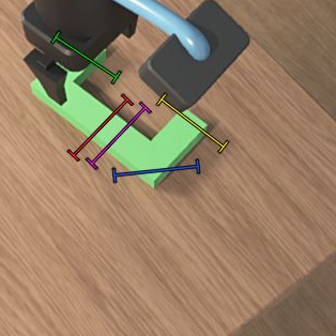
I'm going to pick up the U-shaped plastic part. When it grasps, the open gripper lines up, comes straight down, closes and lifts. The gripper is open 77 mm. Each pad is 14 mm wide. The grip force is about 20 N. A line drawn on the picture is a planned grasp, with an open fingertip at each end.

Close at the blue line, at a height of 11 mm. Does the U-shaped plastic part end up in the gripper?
No.
